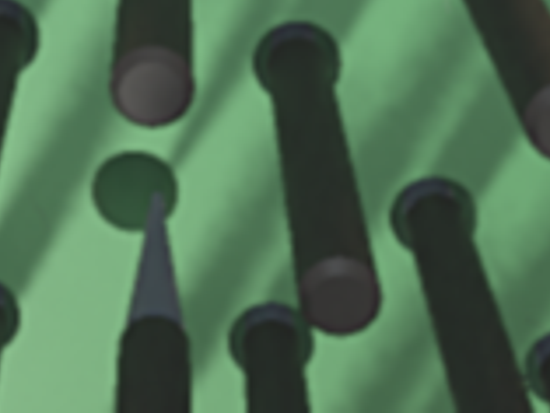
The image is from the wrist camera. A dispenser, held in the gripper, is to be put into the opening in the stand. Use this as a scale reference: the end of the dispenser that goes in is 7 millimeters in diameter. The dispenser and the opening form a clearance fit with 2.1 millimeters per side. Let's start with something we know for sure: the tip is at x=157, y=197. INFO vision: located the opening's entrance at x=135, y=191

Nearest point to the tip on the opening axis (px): x=134, y=196
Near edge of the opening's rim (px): x=136, y=149
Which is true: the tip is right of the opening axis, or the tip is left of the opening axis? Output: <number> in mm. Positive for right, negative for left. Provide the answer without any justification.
2.8
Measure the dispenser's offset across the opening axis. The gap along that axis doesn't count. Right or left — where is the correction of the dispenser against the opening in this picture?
Left
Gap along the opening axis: 1.1 mm
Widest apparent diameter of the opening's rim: 89 px
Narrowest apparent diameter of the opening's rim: 82 px
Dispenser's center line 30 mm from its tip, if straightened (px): x=154, y=354
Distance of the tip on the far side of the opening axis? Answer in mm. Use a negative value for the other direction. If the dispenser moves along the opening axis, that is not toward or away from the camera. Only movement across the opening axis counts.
0.0
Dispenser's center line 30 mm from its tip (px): x=154, y=354
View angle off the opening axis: 30°
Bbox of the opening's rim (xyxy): [90, 149, 179, 233]
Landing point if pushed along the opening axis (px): x=157, y=192
